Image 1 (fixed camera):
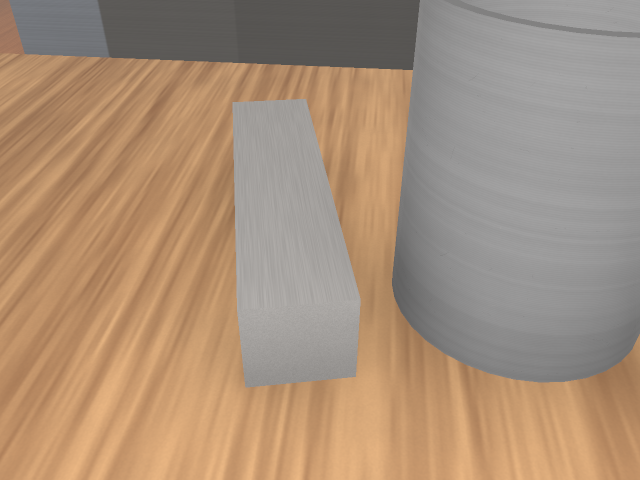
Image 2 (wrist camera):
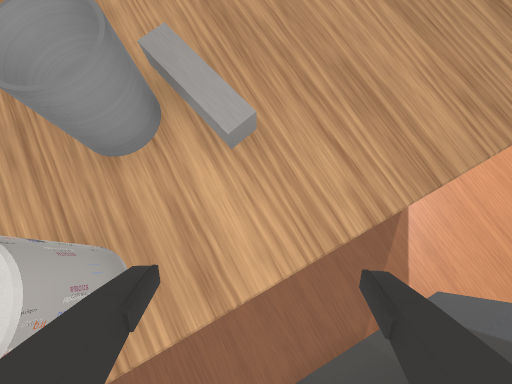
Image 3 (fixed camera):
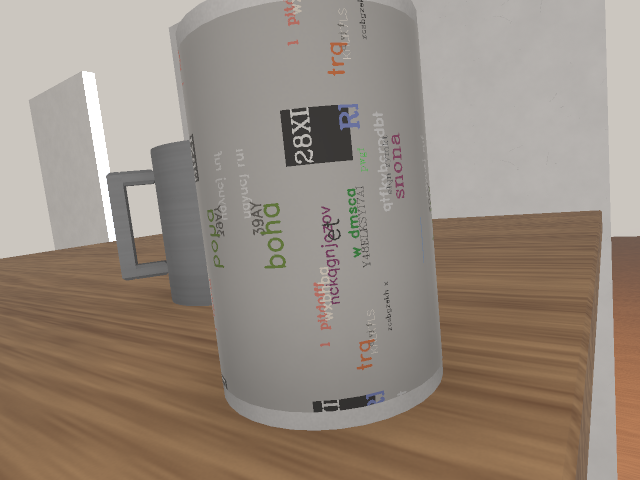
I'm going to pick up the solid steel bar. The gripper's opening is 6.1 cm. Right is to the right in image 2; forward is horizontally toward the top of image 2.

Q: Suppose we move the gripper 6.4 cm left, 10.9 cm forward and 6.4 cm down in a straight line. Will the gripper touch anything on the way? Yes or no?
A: No
